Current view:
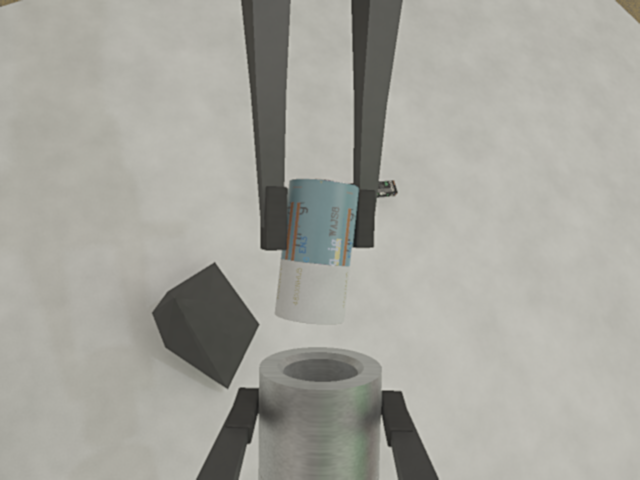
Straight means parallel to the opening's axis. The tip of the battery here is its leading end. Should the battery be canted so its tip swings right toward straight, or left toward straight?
Right
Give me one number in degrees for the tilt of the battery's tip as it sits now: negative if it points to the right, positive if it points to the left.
+5°
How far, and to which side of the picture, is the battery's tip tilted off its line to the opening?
5° to the left
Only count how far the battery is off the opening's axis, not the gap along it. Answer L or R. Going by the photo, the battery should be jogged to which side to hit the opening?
R
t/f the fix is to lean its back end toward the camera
true
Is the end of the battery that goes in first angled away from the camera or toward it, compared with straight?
toward
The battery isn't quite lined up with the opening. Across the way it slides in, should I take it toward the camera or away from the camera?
toward
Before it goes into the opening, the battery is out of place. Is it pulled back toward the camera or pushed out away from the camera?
Pushed out
